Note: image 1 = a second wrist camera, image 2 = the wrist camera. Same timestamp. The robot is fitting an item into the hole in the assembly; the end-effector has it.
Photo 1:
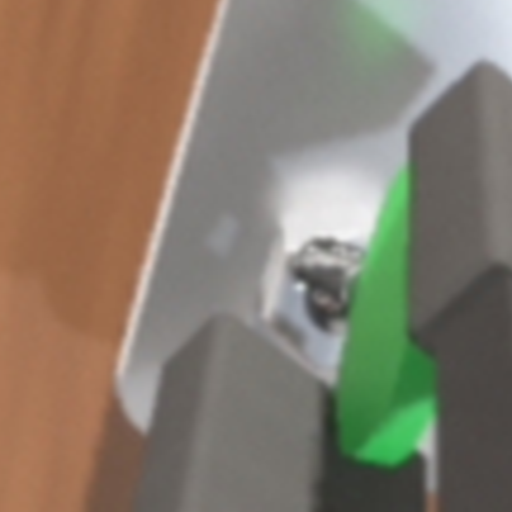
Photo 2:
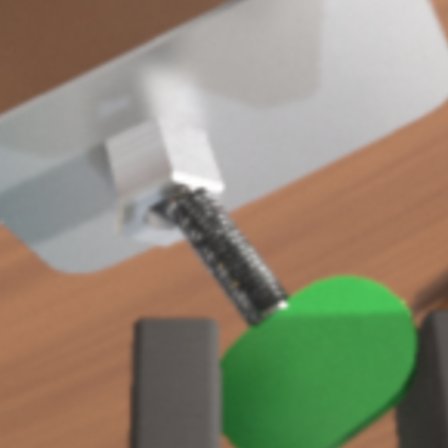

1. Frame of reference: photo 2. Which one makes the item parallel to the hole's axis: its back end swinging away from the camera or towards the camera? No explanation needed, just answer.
towards
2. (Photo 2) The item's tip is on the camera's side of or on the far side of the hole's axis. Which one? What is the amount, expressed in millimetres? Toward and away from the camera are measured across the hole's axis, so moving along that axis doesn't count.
2.9 mm to the camera's side
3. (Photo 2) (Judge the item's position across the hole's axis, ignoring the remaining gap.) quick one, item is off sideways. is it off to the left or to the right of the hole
to the right
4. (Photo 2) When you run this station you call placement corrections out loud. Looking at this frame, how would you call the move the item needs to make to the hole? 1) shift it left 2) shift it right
1
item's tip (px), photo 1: (322, 266)
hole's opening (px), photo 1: (338, 302)
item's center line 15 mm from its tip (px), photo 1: (371, 292)
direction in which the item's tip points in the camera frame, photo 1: [-0.28, -0.05, 0.96]
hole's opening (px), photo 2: (170, 214)
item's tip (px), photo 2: (187, 200)
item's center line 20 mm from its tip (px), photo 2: (296, 347)
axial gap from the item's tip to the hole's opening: 1.1 mm
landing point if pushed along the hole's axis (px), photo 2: (185, 192)
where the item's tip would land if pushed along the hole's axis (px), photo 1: (322, 262)
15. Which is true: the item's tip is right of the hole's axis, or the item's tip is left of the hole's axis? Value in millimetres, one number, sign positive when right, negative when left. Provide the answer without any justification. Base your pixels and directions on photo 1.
-0.9
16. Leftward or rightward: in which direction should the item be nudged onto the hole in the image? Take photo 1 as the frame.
Rightward
